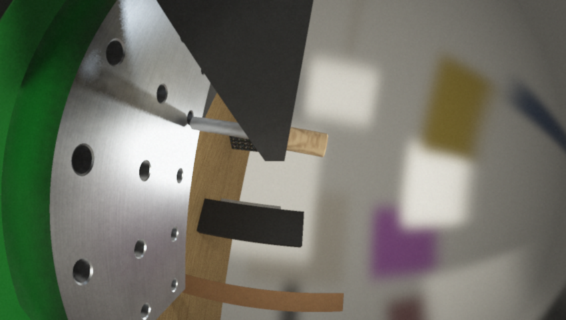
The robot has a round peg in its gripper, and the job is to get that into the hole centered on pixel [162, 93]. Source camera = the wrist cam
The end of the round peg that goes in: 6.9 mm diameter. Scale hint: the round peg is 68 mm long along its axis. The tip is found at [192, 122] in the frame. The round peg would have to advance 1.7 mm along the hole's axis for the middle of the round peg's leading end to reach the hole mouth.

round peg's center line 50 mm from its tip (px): [286, 138]
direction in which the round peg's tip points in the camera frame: [-0.98, -0.19, 0.10]
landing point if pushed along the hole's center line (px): [189, 122]
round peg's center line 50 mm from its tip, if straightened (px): [288, 132]
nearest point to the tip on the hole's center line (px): [165, 93]

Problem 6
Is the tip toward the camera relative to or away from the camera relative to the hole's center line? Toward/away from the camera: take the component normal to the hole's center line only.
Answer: away

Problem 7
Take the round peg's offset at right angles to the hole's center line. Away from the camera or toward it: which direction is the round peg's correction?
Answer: Toward the camera.

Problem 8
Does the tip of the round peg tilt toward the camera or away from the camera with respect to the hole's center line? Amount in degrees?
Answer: away, 7 deg

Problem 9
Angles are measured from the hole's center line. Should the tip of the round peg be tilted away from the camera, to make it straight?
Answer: No
